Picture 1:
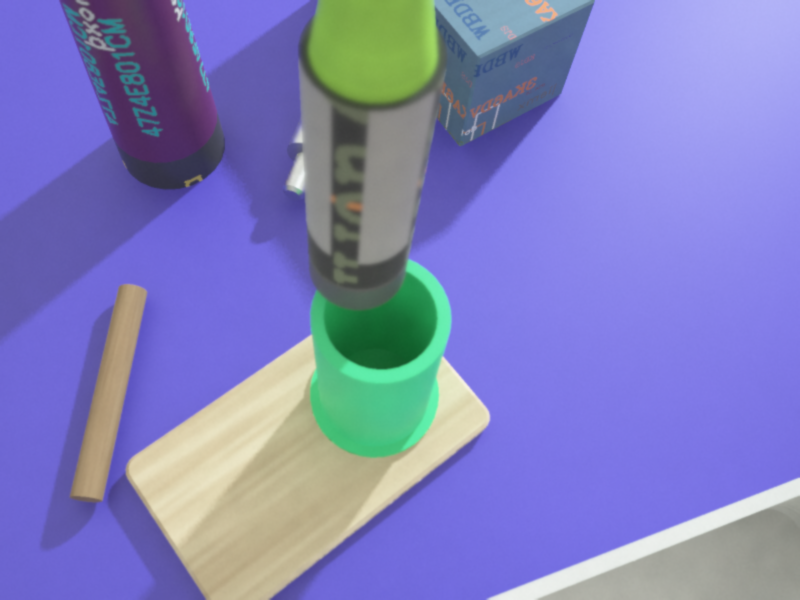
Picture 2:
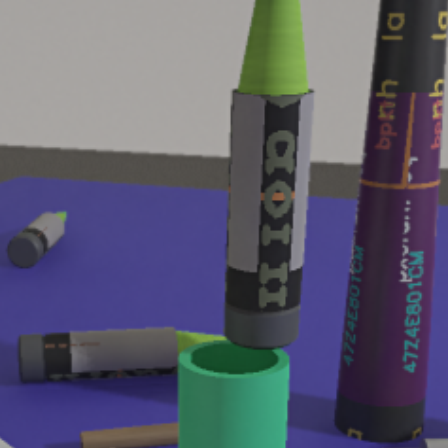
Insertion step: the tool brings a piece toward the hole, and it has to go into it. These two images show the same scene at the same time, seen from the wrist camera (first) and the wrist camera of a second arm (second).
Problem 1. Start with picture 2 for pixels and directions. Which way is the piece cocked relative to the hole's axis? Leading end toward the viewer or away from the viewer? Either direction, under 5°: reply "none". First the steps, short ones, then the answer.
If it were straight, the piece would be seen about 71° from end-on
It's seen about 69° from end-on
Its back end leans 71 - 69 = 2° toward the viewer, so its leading end points away from the viewer
Answer: none
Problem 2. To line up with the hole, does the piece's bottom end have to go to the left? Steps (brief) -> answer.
Leading end at (260, 338), hole at (233, 357)
Gap along the axis ≈ 2.2 mm
Pushed straight in, it lands at (260, 348)
Its miss has a component of 26.0 px to the right
Scale that way ≈ 4.82 px/mm
Offset = 26.0 / 4.82 = 5.4 mm
Answer: Yes
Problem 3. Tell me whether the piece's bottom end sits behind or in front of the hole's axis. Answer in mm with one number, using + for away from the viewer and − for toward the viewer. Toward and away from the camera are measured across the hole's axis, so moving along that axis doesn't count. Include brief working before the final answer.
Picture 2: leading end at (260, 338), hole at (233, 357)
Picture 1: leading end at (357, 268), hole at (380, 316)
Let g be the gap along the axis, d the offset away from picture 2's camera, and s the offset to the right in picture 2
s ≈ 5.4 mm
In picture 2 it looks 4.3 mm out along the axis: 0.94 g + 0.35 d - 0.01 s = 4.3
In picture 1 it looks -4.4 mm across the axis (right is positive): -0.95 d + 0.31 s = -4.4
Solving: g = 2.3 mm, d = 6.4 mm
Answer: +6.4
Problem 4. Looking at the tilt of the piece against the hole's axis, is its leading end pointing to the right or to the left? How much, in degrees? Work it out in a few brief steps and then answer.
Leading end at (260, 338)
50 mm back along its center line: (272, 92)
If it were straight, that would be at (268, 92)
The difference has a component of 3.9 px to the right
At about 5.29 px/mm, that's 3.9 / 5.29 = 0.7 mm
Its back end leans asin(0.7 / 50) = 1° that way, so its leading end points to the left
Answer: Left, 1°
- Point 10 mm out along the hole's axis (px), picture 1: (382, 289)
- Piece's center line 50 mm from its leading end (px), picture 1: (373, 53)
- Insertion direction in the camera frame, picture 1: [-0.05, 0.41, 0.91]
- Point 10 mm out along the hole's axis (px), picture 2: (234, 311)
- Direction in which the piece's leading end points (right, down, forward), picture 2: [0.01, 0.92, 0.39]
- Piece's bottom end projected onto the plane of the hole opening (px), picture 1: (357, 274)
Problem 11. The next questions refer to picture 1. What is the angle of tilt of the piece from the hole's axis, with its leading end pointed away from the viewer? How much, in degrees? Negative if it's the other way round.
0
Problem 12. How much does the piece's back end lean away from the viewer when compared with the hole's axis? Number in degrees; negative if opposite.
0
